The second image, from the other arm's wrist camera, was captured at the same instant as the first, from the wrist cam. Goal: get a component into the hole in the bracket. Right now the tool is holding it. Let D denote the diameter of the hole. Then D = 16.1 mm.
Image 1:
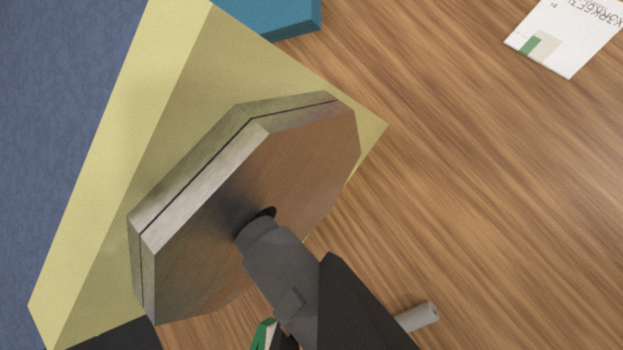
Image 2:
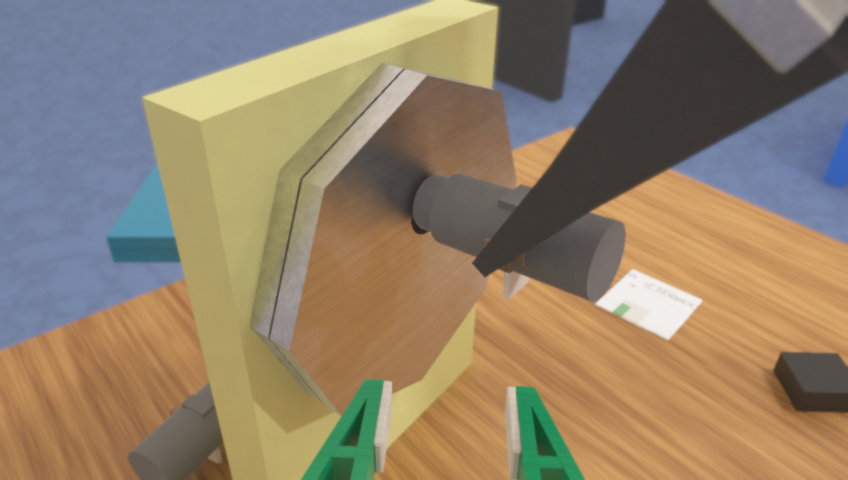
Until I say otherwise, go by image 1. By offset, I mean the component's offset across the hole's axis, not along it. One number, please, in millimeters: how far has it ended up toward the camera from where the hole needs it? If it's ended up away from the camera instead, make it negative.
+1.6 mm
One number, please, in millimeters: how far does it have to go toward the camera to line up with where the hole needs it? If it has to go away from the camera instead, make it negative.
-1.6 mm
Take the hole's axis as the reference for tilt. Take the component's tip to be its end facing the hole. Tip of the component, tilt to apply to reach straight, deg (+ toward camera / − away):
2.6°
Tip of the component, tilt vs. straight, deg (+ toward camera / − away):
-2.6°
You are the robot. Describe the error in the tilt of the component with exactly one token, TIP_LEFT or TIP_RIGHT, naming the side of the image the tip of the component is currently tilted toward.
TIP_RIGHT
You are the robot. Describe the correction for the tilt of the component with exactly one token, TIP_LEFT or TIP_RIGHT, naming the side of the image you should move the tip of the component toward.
TIP_LEFT
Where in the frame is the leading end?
[254, 231]
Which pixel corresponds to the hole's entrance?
[258, 224]
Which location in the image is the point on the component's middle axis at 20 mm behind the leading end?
[289, 275]
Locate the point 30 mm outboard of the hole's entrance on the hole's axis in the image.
[318, 286]
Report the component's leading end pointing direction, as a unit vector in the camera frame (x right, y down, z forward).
[-0.66, -0.62, 0.42]
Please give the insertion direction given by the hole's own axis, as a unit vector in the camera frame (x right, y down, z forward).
[-0.71, -0.61, 0.37]
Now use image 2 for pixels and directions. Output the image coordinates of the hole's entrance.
[429, 206]
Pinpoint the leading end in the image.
[429, 201]
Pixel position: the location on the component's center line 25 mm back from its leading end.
[505, 227]
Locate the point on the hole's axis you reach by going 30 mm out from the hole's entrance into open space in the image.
[521, 243]
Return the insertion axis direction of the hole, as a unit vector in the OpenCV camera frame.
[-0.80, -0.35, 0.50]
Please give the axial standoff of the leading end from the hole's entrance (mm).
1.3
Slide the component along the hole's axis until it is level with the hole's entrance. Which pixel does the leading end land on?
[426, 200]
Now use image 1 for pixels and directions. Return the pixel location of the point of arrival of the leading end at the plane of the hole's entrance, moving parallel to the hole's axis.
[251, 229]
